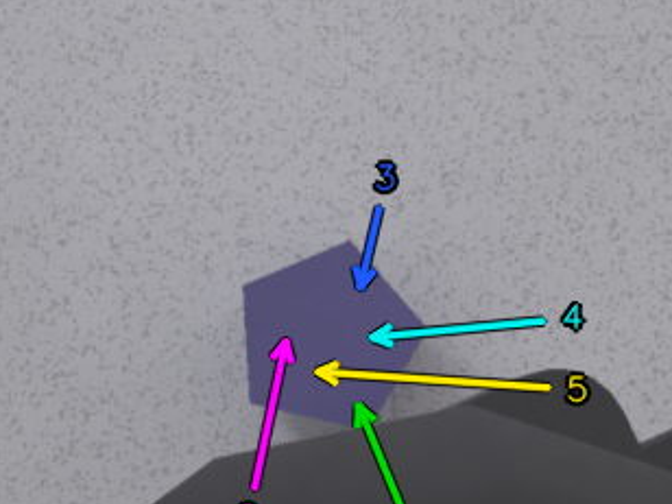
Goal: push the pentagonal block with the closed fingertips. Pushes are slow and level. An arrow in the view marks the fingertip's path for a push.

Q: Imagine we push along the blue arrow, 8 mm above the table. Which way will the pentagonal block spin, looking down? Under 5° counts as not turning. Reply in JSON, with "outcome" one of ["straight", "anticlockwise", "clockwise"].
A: {"outcome": "straight"}
